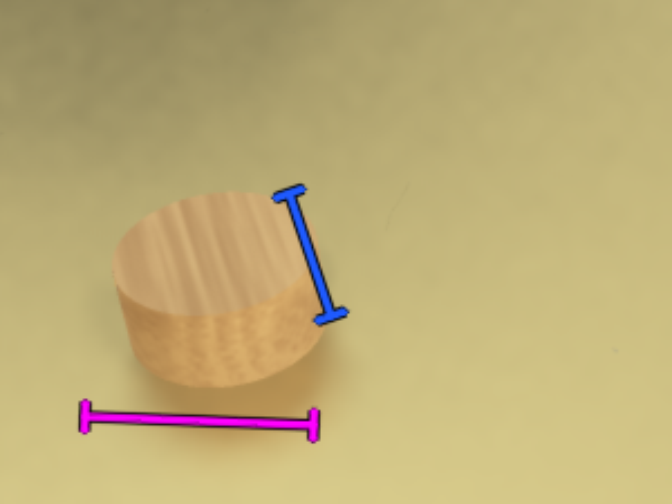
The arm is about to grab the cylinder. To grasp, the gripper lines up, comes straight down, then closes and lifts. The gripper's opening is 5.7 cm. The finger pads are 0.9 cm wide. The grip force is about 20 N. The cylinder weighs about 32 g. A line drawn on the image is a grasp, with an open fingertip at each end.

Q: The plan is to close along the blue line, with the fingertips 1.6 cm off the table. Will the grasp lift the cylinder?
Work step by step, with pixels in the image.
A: Open fingertips: (289, 193) and (331, 316)
Way in: clear.
The fingers overlap it by 0.8 cm from their tips.
They only catch its edge, so the first finger pushes it aside.
Answer: No
